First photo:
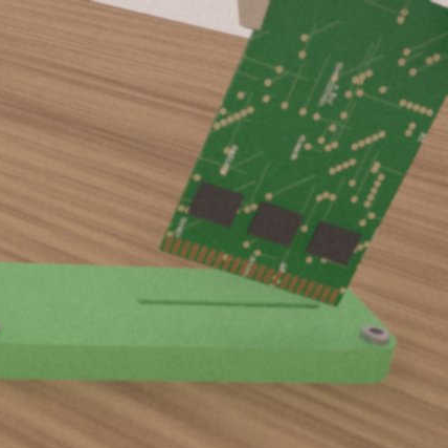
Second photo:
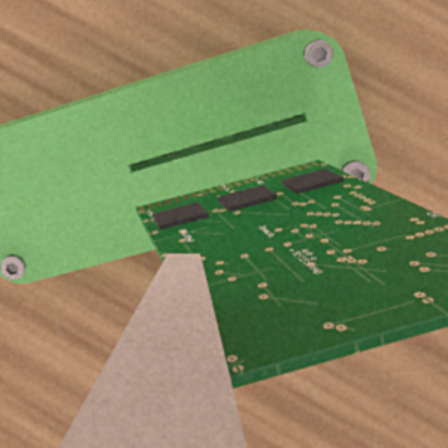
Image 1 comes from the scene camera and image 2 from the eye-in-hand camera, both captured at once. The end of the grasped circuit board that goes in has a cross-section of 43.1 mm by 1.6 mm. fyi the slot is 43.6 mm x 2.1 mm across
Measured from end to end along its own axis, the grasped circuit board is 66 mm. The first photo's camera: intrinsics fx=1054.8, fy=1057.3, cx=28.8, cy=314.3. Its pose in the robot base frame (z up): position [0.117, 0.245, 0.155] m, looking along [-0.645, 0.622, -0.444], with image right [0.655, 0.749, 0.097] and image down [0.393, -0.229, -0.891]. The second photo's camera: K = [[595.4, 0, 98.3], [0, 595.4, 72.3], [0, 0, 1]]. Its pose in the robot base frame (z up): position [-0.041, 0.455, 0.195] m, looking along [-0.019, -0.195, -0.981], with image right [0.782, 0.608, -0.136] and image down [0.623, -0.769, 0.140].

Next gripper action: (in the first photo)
Tilt the grasped circuit board's tail end 13 degrees left and 5 degrees to the near side, pivoting on its leading end. Twist it 6 degrees counterclockwise, as seen from its tail end. Move the grasped circuit board 3.0 mm left and 6.8 mm to the far side. Then slide it straight in.
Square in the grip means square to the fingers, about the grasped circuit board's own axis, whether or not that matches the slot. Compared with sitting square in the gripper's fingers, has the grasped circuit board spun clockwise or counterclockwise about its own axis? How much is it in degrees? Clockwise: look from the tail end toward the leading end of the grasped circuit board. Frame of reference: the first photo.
11 degrees counterclockwise
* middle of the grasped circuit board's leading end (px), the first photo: x=249, y=278
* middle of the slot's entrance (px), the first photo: x=230, y=303
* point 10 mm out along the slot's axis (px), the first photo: x=238, y=263
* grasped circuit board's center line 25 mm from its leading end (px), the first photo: x=298, y=174
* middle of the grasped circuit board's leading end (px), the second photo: x=228, y=186
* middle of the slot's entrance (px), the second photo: x=215, y=144
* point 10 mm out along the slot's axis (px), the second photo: x=218, y=155
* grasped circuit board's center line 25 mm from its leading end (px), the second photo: x=271, y=221
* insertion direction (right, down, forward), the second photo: [0.14, -0.14, 0.98]
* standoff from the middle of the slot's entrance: 9.9 mm
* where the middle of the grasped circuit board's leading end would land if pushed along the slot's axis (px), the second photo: x=225, y=172
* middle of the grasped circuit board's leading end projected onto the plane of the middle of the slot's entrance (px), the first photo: x=240, y=318
